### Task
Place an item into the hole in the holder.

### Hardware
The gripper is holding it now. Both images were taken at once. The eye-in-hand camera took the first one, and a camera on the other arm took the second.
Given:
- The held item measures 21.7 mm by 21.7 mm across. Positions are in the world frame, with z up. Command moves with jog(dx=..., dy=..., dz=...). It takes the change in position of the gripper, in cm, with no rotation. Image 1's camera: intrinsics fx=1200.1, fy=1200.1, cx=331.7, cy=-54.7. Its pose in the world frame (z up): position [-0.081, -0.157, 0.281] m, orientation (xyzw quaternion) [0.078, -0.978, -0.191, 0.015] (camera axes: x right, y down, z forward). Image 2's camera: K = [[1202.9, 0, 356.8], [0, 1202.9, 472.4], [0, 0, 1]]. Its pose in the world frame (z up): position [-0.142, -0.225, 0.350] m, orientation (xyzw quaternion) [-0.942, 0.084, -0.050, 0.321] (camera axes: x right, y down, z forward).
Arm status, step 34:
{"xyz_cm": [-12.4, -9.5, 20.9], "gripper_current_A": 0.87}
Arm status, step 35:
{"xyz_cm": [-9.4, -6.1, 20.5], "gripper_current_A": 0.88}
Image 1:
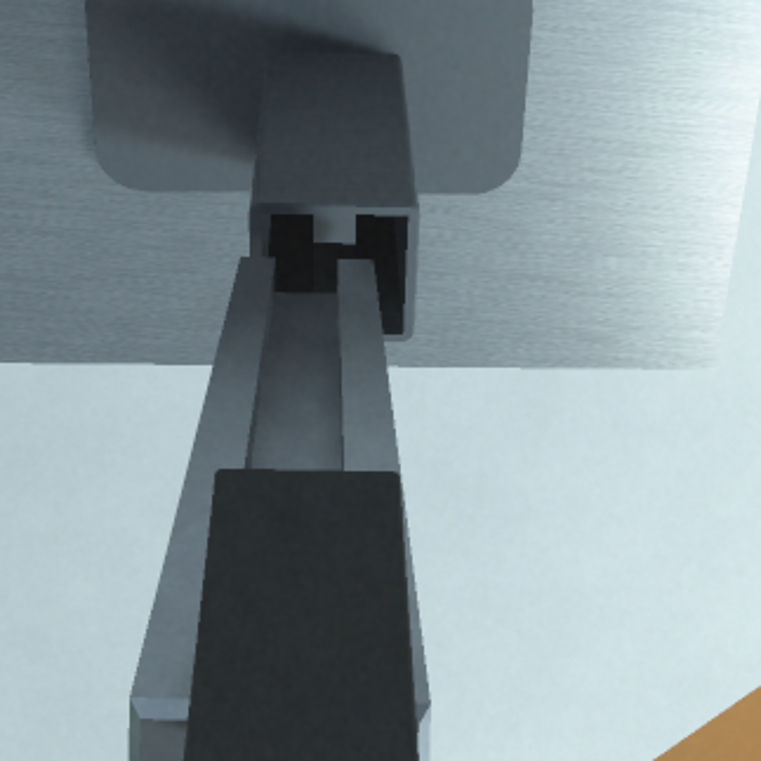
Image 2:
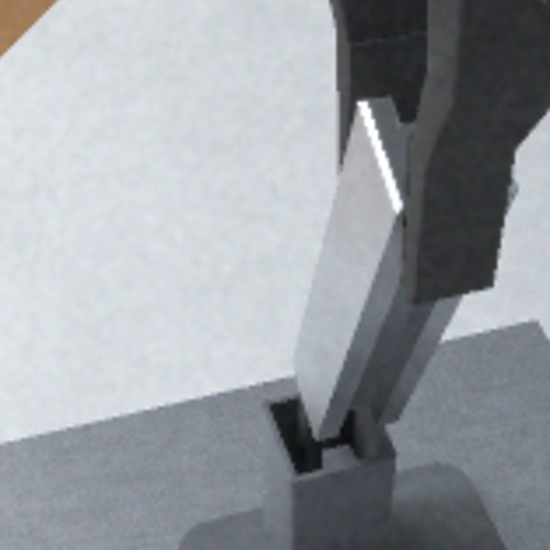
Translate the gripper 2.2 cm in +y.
jog(dx=0.0, dy=2.2, dz=0.0)
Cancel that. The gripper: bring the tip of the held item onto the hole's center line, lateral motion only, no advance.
jog(dx=-0.4, dy=-0.2, dz=0.0)
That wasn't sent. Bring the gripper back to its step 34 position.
jog(dx=-3.0, dy=-3.4, dz=0.4)
